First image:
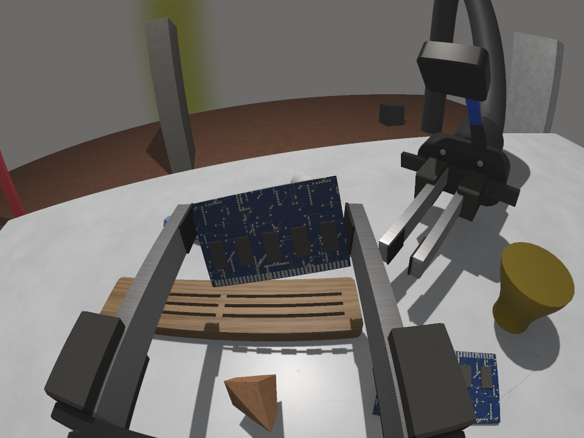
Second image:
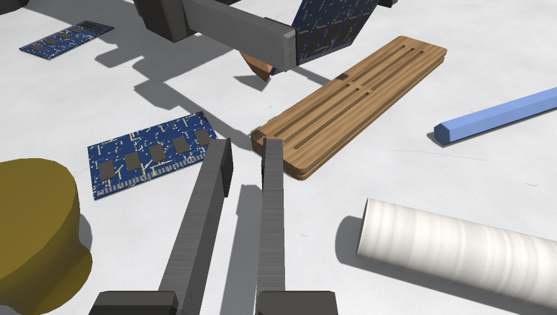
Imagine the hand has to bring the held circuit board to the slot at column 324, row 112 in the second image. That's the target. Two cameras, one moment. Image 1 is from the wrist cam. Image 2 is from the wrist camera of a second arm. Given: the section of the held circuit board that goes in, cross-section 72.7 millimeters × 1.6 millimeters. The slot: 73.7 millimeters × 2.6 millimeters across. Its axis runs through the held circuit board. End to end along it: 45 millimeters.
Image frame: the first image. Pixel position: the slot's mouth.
[282, 305]
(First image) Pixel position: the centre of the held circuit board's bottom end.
[279, 278]
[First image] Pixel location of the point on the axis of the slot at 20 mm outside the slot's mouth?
[280, 283]
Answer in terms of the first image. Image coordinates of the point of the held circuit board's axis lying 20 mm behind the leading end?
[270, 240]
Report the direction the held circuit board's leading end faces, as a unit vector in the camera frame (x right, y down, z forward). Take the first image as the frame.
[0.19, 0.96, 0.19]
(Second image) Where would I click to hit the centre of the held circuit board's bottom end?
[315, 58]
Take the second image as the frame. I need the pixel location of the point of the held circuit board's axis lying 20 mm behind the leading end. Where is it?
[332, 27]
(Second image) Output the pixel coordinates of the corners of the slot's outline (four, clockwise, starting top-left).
[283, 140], [356, 88], [359, 89], [286, 142]
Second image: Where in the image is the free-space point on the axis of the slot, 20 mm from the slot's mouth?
[327, 84]
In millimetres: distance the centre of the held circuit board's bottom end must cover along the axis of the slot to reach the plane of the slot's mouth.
34.1 mm
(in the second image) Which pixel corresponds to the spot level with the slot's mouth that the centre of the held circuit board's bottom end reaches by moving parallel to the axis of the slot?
[312, 108]
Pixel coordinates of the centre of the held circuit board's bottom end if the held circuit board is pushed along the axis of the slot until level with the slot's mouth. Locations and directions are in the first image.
[284, 317]
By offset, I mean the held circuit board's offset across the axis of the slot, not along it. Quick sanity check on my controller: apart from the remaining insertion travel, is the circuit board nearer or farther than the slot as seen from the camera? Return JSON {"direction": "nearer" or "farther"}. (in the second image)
{"direction": "farther"}
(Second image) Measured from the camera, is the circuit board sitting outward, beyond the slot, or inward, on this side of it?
Outward
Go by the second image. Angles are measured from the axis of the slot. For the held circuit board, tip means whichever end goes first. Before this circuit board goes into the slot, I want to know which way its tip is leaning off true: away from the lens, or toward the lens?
Away from the lens
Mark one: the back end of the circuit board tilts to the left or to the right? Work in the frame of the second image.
right
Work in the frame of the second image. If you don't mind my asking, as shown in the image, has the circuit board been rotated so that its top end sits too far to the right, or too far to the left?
Its top end sits 23.8° too far to the right.
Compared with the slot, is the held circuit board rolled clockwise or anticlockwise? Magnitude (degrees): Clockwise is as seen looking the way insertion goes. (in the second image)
0.1° clockwise
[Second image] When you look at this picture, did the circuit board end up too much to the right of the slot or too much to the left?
left
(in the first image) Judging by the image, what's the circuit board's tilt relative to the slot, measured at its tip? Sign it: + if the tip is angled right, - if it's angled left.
5.7°
